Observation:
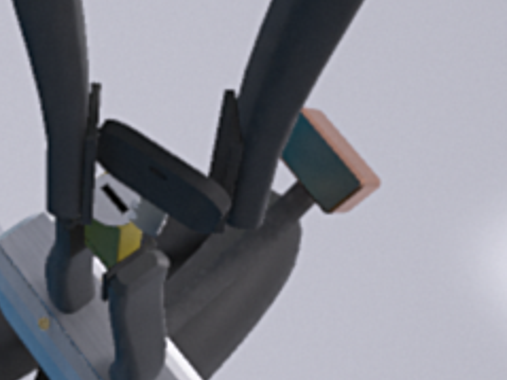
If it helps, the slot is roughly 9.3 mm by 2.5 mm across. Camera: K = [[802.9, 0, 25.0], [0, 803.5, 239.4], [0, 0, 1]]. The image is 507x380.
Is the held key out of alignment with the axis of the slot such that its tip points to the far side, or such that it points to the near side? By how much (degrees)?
12 degrees to the far side
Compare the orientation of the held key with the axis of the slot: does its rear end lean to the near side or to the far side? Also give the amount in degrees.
12 degrees to the near side
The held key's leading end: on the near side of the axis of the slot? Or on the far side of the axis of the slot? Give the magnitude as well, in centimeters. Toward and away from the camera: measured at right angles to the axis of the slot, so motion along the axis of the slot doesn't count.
0.8 cm to the near side
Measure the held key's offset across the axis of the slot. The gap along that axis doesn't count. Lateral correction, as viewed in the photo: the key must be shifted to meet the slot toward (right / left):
Left
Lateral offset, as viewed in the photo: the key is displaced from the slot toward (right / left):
Right
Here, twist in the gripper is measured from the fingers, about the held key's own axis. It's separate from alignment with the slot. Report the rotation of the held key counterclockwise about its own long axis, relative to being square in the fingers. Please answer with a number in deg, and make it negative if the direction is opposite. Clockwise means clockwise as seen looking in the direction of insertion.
-31
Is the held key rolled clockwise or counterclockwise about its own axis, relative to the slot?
Counterclockwise
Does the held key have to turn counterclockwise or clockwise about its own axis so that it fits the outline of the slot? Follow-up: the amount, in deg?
18 degrees clockwise
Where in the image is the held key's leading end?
(142, 226)
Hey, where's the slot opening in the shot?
(114, 198)
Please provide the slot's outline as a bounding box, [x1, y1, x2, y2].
[99, 182, 130, 215]
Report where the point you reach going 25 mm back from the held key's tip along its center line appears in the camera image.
(150, 202)
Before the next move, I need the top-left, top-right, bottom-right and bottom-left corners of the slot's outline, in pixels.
(99, 188), (107, 182), (130, 209), (122, 215)
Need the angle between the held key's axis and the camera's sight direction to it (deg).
12
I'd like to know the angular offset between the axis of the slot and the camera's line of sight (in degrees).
26
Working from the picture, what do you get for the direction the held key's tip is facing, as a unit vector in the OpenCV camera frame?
[0.07, 0.19, 0.98]
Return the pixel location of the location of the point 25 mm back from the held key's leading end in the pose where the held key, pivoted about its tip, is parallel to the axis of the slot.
(150, 179)
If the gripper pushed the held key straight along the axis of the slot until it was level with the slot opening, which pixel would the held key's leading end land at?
(140, 233)
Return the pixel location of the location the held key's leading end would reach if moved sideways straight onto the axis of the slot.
(115, 191)
